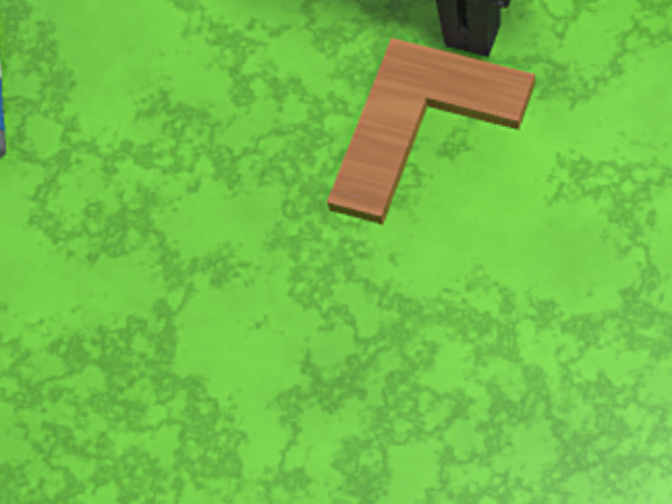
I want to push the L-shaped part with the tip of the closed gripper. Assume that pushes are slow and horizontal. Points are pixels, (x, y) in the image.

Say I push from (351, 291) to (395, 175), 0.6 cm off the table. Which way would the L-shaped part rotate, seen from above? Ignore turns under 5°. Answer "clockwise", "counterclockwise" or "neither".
neither
